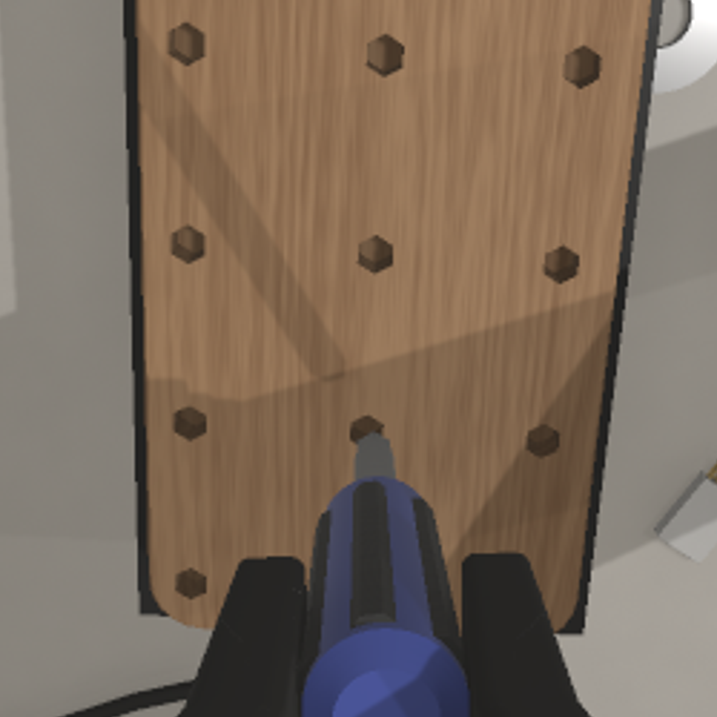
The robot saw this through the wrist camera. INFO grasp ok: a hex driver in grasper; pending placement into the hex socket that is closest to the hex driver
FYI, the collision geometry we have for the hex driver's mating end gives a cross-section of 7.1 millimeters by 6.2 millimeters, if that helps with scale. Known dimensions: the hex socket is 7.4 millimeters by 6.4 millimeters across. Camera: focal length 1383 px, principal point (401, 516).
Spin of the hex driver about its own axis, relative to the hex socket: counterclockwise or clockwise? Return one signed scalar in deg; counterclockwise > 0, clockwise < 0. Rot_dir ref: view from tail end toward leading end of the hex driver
+4
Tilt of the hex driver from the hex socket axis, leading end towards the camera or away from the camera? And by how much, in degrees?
Away, 11°
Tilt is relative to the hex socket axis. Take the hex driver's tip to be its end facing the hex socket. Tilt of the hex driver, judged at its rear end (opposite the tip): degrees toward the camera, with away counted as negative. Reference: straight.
11°
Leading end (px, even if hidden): (373, 449)
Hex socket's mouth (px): (366, 432)
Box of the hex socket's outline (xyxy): [350, 415, 383, 449]
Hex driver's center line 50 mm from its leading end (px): (376, 511)
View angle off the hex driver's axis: 11°
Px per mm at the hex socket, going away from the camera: 4.8
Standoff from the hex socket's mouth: 8.8 mm
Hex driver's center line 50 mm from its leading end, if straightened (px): (369, 568)
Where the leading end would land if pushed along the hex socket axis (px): (374, 432)
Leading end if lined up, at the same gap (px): (365, 449)
